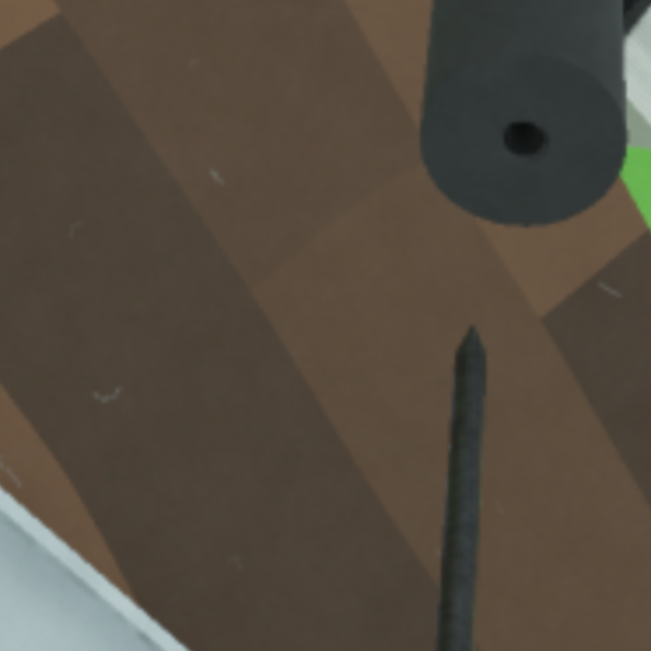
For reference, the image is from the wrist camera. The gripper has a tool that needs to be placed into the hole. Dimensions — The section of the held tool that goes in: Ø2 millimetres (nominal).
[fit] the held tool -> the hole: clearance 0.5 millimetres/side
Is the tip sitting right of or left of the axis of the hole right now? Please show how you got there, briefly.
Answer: Tip at [472, 326], hole at [523, 142]
Gap along the axis ≈ 25.3 mm
Pushed straight in, it lands at [485, 105]
Its miss has a component of 40.0 px left
Scale that way ≈ 14.01 px/mm
Offset = 40.0 / 14.01 = 2.9 mm
Answer: left
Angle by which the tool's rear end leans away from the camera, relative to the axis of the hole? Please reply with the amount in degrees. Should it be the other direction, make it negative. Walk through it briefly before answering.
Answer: If it were straight, the tool would be seen about 39° from end-on
It's seen about 39° from end-on
Its rear end leans 39 - 39 = 0°
Answer: 0
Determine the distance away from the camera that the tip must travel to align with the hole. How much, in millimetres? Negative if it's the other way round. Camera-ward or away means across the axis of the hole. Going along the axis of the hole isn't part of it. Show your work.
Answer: Tip at [472, 326], hole at [523, 142]
Gap along the axis ≈ 25.3 mm
Pushed straight in, it lands at [485, 105]
Its miss has a component of 35.3 px closer to the camera
Scale that way ≈ 11.73 px/mm
Offset = 35.3 / 11.73 = 3.0 mm
Answer: 3.0
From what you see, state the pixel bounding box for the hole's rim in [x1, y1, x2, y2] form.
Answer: [503, 125, 544, 159]
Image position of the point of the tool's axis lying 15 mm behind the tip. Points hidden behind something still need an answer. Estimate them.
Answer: [463, 490]
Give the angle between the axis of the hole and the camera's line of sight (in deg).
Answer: 34
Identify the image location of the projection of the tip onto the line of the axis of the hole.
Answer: [516, 366]
